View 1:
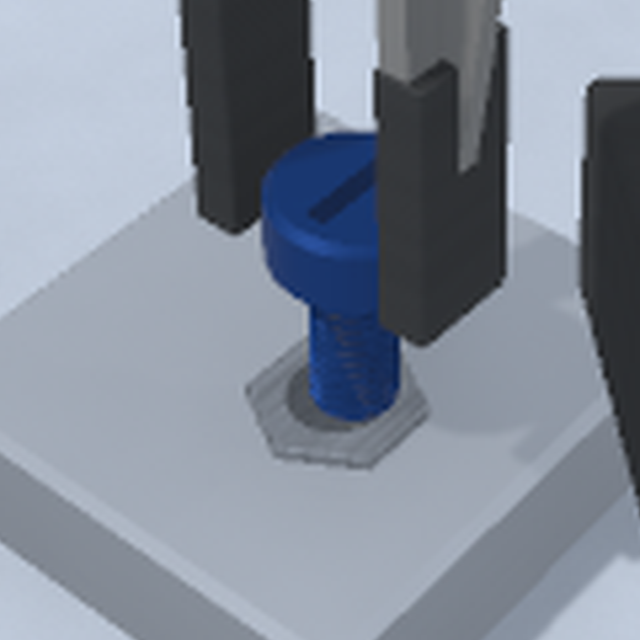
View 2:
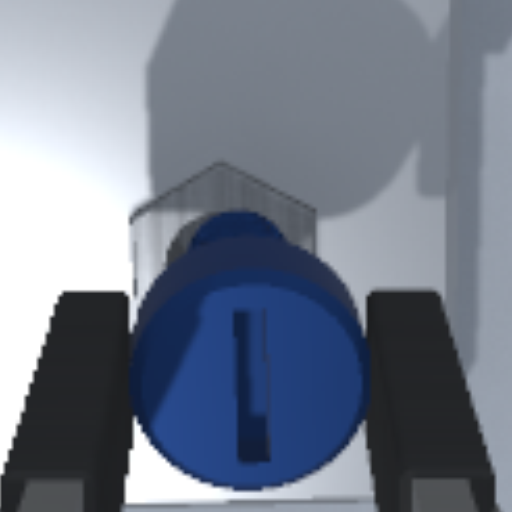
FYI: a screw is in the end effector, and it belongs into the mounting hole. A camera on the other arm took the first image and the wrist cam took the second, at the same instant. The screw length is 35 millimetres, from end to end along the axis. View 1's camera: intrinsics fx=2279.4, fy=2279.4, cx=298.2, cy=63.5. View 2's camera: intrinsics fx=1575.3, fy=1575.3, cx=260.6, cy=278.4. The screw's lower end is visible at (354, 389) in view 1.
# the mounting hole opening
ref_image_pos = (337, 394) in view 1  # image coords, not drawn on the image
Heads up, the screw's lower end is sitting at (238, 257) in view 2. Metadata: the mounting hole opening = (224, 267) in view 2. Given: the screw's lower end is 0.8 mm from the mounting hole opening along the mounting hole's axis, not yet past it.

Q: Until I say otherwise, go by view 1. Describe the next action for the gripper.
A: Move the screw 2.2 mm left. Then push it straight in.
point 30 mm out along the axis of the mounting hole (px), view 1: (329, 219)
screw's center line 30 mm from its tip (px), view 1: (356, 218)
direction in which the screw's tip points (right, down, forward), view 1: [0.01, 0.77, 0.63]
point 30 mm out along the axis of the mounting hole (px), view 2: (219, 375)
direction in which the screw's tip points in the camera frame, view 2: [-0.05, -0.35, 0.93]
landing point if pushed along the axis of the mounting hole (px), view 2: (238, 254)
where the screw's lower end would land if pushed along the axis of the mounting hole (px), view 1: (354, 393)
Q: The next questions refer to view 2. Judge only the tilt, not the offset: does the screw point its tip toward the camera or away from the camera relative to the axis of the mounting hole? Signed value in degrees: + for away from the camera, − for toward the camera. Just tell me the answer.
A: 0
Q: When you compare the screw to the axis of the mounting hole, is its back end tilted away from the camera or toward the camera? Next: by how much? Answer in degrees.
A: 0 degrees
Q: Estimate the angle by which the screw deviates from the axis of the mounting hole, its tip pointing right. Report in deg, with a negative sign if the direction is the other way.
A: -3
